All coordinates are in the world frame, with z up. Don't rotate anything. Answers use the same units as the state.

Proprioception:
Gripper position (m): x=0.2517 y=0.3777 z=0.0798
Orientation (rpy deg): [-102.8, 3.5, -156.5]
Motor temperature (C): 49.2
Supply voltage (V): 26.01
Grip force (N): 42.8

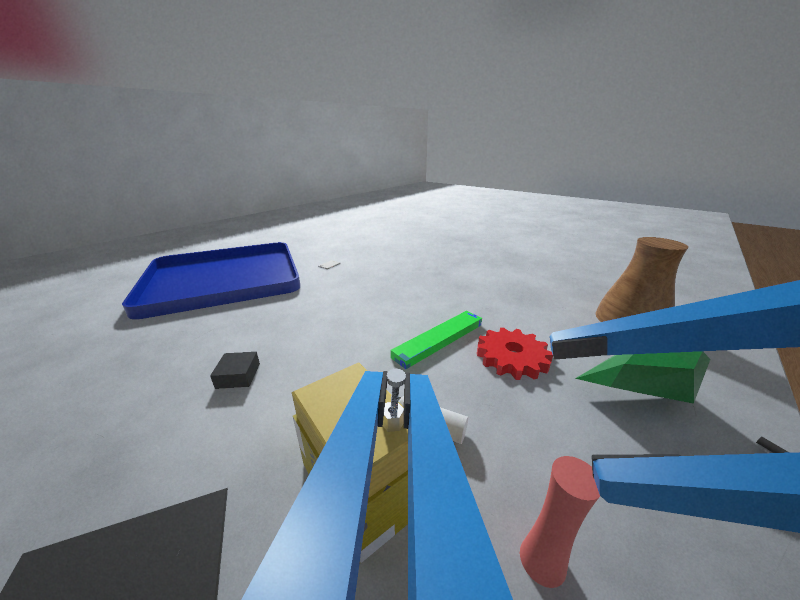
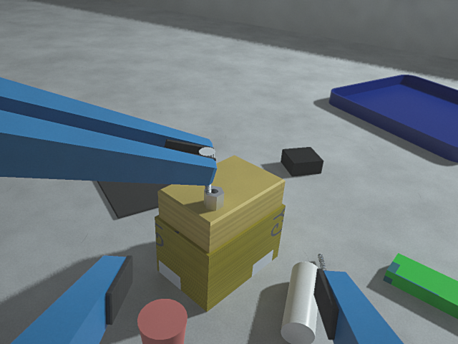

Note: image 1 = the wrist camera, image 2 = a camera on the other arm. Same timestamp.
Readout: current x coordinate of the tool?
0.2517

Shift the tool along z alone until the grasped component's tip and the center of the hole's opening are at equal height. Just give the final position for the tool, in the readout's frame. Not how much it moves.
x=0.2517 y=0.3777 z=0.0795
